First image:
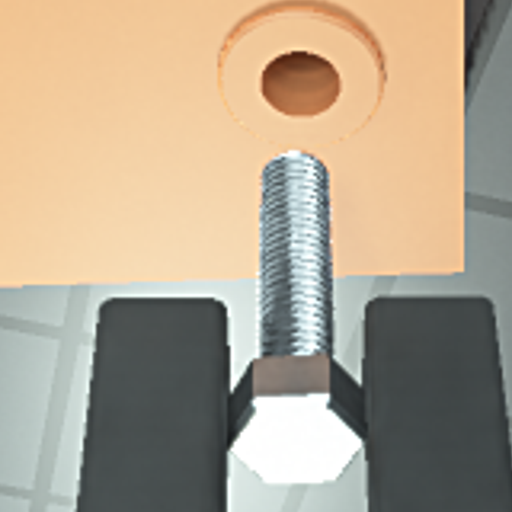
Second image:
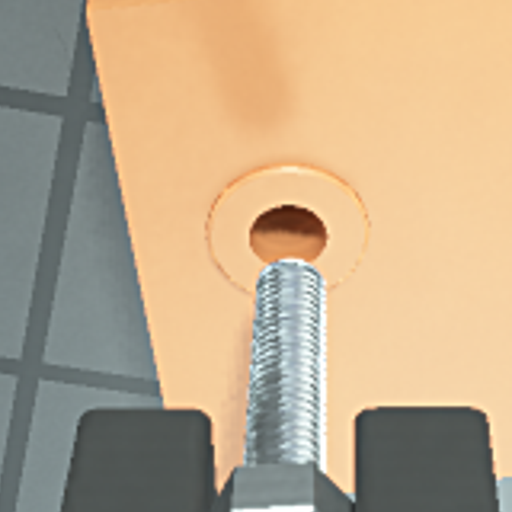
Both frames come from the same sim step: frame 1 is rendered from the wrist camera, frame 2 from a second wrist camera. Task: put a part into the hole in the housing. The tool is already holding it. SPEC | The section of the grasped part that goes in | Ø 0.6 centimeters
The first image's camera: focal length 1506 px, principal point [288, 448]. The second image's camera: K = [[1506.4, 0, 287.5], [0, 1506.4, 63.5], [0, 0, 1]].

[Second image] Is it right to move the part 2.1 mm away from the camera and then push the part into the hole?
No. Tilt the part's back end 3 deg right, pivoting on its tip. Then make that move, and slide it straight in.

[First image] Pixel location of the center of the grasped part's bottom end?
[294, 176]

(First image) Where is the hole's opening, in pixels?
[300, 85]

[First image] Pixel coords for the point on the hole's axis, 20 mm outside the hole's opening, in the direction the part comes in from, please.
[289, 243]

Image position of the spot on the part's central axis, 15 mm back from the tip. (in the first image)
[295, 302]

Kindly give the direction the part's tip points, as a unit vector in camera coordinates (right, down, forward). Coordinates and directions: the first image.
[0.00, -0.77, 0.64]

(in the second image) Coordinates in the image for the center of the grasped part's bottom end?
[290, 284]

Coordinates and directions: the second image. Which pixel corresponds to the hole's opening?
[288, 237]

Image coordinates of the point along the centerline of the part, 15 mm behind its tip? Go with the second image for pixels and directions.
[286, 410]

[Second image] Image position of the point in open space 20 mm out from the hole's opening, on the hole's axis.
[294, 388]

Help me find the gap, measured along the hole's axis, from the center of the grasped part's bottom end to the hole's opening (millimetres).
9.6

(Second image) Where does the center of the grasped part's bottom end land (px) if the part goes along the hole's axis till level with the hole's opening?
[288, 217]

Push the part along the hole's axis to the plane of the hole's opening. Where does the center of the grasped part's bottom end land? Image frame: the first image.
[299, 104]
